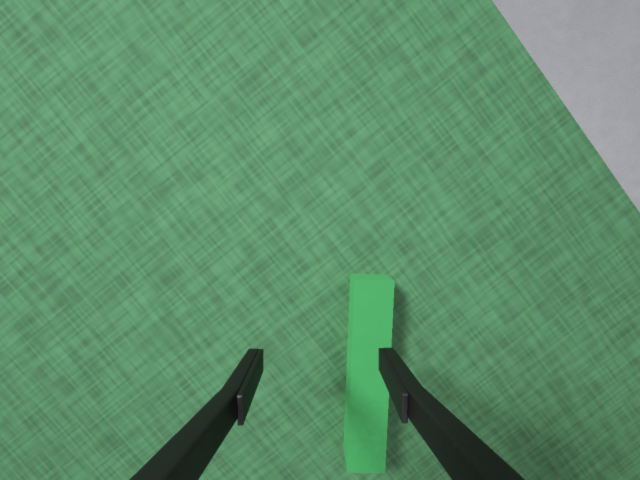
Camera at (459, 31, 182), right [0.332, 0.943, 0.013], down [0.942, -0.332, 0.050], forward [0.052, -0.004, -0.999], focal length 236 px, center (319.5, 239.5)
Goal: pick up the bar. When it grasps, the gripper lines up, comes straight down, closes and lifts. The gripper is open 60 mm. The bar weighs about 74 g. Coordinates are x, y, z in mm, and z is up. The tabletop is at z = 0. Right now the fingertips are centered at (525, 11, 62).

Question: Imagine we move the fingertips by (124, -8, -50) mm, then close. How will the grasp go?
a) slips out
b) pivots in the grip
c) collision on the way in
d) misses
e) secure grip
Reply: d

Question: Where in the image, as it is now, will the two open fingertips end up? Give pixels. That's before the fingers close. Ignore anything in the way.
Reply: (324, 476) and (403, 474)

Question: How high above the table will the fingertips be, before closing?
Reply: 12 mm

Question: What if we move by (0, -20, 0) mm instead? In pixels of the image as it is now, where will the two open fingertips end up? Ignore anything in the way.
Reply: (228, 371) and (342, 370)

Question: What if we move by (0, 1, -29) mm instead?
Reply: (275, 333) and (368, 332)

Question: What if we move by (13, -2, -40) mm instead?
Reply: (280, 345) and (367, 345)

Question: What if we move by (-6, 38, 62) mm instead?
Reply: (339, 422) and (568, 419)

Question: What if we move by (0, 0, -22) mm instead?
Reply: (271, 339) and (369, 338)

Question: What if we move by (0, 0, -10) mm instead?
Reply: (267, 349) and (373, 348)
